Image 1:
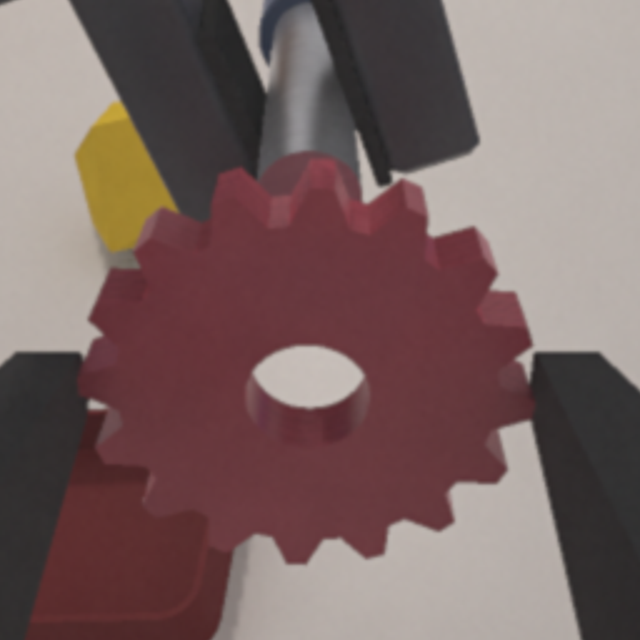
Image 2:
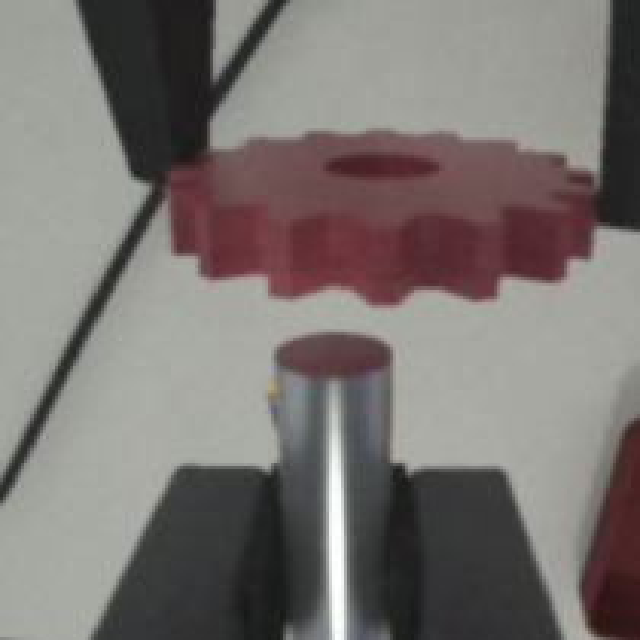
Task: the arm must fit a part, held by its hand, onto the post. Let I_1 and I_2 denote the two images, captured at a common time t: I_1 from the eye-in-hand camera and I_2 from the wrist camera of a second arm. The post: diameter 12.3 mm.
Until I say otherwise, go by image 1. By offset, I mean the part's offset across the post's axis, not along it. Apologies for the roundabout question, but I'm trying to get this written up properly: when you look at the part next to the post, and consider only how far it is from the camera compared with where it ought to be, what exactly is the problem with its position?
It's too far from the camera
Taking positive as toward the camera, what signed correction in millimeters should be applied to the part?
+15.0 mm
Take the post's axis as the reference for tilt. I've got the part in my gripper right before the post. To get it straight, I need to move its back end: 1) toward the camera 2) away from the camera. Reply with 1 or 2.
2
